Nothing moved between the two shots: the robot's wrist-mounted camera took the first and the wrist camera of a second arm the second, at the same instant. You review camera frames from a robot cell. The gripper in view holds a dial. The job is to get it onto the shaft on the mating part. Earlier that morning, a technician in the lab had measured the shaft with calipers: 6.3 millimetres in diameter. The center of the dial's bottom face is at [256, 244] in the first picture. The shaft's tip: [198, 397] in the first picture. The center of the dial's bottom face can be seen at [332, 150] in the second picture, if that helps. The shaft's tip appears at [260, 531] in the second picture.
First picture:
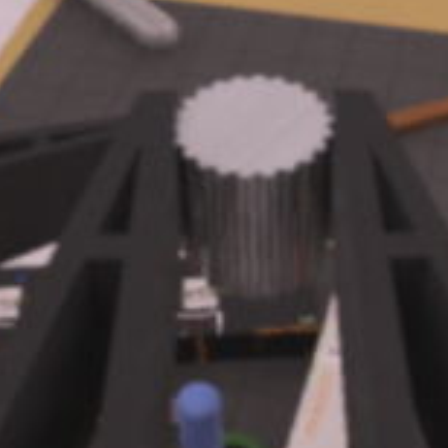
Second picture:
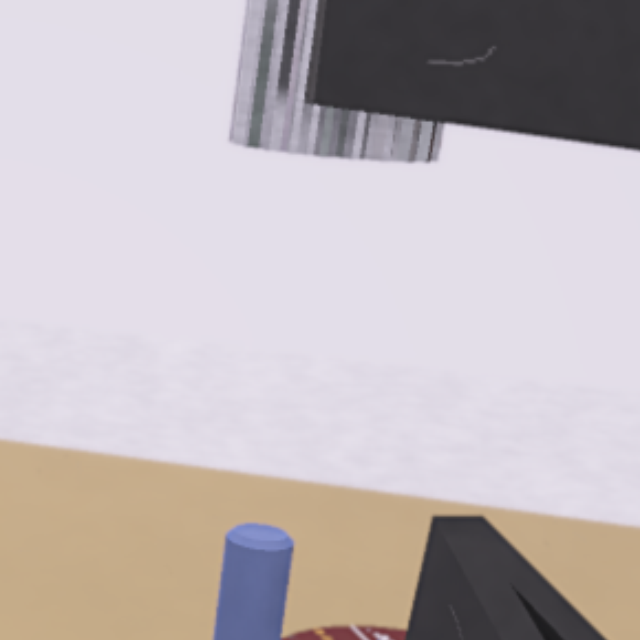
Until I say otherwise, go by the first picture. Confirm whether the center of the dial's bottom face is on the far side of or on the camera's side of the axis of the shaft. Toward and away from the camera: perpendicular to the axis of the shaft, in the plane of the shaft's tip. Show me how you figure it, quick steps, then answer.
The first picture: lower end at [256, 244], shaft at [198, 397]
The second picture: lower end at [332, 150], shaft at [260, 531]
Let g be the gap along the axis, d the offset away from the first picture's camera, and s the offset to the right in the first picture
s ≈ 8.8 mm
In the first picture it looks 18.1 mm out along the axis: 0.62 g + 0.78 d - 0.03 s = 18.1
In the second picture it looks 35.6 mm out along the axis: 0.95 g - 0.06 d + 0.3 s = 35.6
Solving: g = 34.5 mm, d = -3.8 mm
=> Camera's side

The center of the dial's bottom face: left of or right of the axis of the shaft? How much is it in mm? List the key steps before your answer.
Lower end at [256, 244], shaft at [198, 397]
Gap along the axis ≈ 34.4 mm
Pushed straight on, it lands at [259, 415]
Its miss has a component of 59.7 px right
Scale that way ≈ 6.81 px/mm
Offset = 59.7 / 6.81 = 8.8 mm
=> 8.8 mm right
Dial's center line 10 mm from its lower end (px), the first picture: [254, 185]
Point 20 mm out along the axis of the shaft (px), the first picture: [192, 303]
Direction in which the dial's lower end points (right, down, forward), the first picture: [0.03, 0.81, 0.59]
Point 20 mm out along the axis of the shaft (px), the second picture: [288, 320]
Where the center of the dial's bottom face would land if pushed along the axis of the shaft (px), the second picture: [284, 505]
